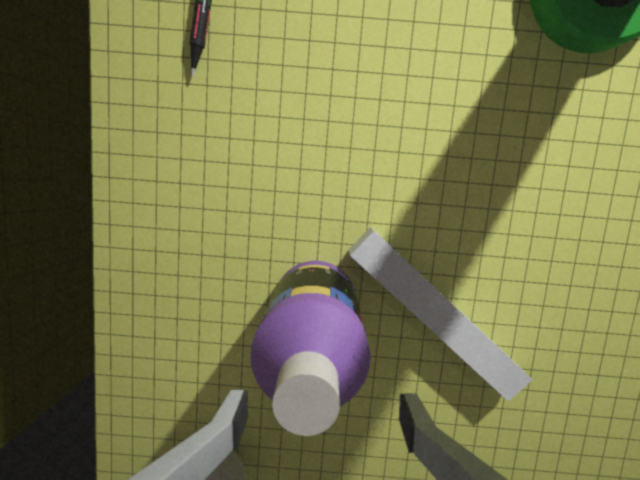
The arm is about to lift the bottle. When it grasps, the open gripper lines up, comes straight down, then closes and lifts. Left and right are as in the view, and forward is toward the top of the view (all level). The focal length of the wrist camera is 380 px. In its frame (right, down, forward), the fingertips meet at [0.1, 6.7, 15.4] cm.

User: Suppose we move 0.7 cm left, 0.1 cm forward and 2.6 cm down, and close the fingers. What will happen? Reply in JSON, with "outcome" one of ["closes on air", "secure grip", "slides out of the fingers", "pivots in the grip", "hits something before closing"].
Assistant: {"outcome": "secure grip"}

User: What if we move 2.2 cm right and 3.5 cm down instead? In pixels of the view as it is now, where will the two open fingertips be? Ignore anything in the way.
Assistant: [307, 362] and [430, 364]

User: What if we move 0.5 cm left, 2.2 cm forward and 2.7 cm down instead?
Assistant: [247, 325] and [378, 327]
